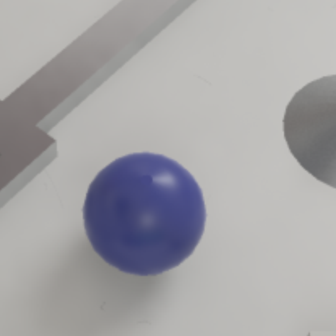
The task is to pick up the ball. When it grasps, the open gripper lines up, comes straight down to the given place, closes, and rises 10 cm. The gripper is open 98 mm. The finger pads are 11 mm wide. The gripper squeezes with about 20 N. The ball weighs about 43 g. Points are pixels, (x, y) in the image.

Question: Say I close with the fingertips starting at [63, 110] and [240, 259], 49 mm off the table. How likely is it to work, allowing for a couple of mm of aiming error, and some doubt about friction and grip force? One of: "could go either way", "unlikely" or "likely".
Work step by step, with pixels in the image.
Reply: Way in: clear.
The fingers overlap it by 3 mm from their tips.
They meet a corner or a slope.
That's too steep for friction to hold.
Answer: unlikely
